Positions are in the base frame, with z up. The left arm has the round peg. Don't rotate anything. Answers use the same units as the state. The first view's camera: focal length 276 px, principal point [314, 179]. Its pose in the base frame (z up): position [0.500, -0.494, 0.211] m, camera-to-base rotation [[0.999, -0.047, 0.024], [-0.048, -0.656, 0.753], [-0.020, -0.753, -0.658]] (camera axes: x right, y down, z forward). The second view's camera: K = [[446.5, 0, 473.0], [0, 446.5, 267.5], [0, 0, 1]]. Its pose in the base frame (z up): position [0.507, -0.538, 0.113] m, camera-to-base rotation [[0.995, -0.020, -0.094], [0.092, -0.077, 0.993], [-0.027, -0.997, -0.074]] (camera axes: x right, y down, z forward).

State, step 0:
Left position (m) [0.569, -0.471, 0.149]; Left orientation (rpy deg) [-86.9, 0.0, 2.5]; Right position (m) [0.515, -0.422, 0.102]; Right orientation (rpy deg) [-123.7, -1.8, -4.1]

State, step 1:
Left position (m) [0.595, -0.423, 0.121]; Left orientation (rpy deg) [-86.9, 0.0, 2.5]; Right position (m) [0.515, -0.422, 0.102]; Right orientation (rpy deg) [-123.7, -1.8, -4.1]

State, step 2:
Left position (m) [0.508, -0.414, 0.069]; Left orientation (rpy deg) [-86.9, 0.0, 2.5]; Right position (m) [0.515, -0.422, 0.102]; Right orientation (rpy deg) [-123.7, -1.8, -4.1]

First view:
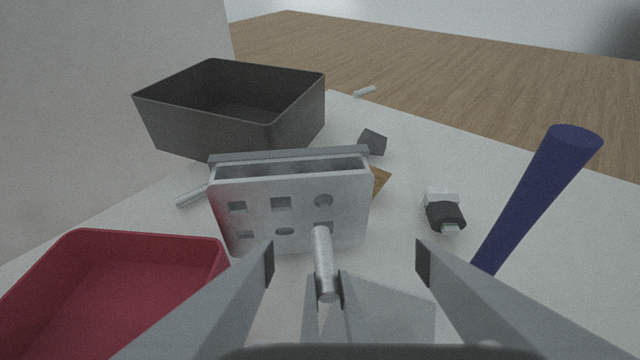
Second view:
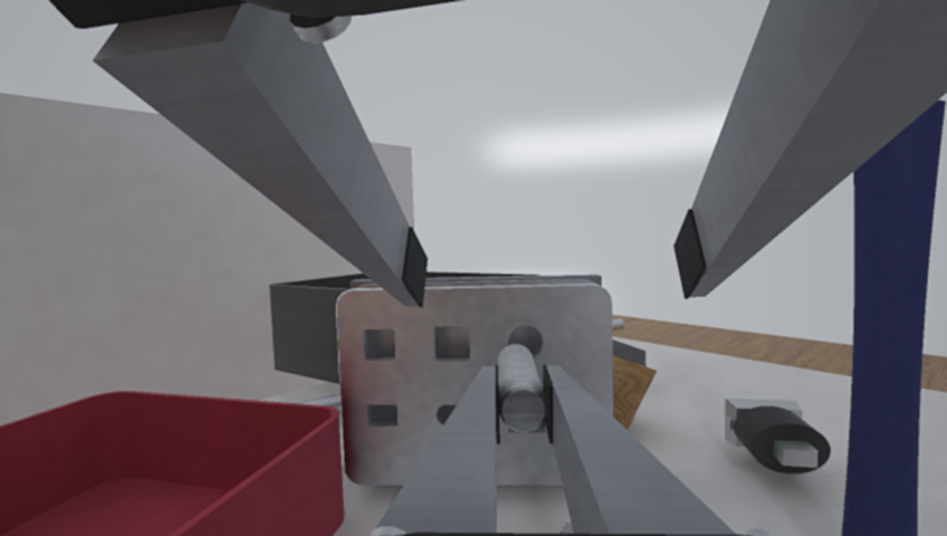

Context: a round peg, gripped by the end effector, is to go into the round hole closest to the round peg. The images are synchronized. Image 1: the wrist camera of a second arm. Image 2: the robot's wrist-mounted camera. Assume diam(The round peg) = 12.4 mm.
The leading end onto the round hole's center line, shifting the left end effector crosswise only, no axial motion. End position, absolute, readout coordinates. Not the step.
[0.513, -0.414, 0.069]
